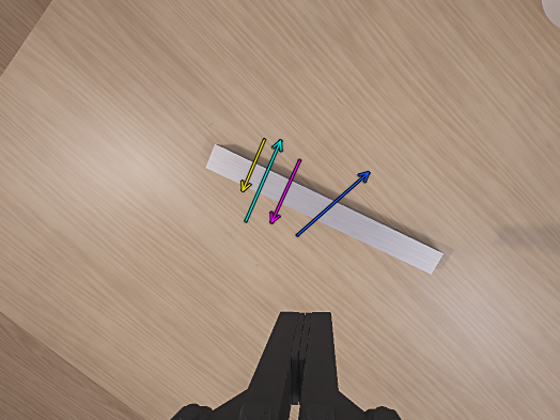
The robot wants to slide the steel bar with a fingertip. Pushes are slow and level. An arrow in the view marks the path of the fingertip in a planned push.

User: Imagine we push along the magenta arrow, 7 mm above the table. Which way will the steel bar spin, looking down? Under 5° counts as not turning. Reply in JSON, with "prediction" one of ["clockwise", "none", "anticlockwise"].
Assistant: {"prediction": "anticlockwise"}
